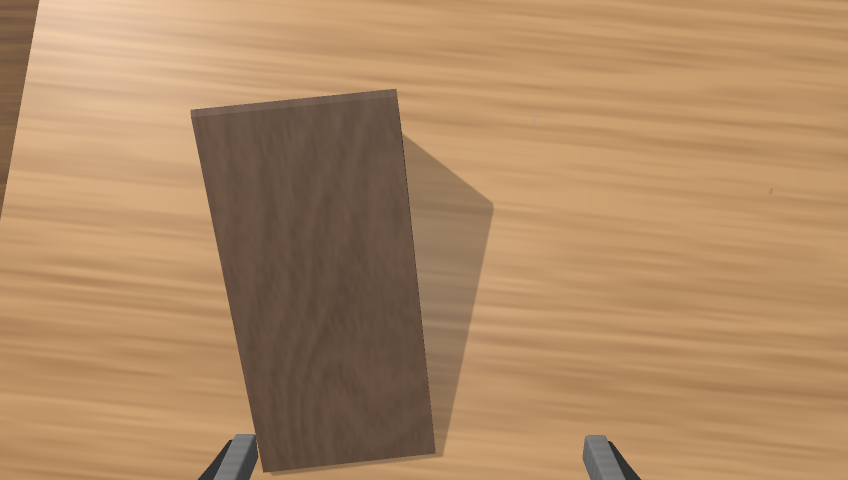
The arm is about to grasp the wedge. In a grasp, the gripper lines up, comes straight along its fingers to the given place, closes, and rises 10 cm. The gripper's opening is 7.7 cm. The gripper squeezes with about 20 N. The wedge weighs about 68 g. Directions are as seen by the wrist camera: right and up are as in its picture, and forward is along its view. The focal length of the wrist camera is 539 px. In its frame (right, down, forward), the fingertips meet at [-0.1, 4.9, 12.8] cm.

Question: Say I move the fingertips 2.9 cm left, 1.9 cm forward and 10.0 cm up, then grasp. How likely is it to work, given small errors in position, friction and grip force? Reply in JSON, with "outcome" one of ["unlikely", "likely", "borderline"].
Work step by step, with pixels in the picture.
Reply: Open fingertips: [173, 50] and [457, 52]
Their height above the table: 3.1 cm
Way in: clear.
Between the pads: nothing. They close 0.7 cm to the side of it.
Answer: {"outcome": "unlikely"}

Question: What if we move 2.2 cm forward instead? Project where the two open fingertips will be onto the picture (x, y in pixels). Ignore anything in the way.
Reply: [282, 415] and [559, 416]
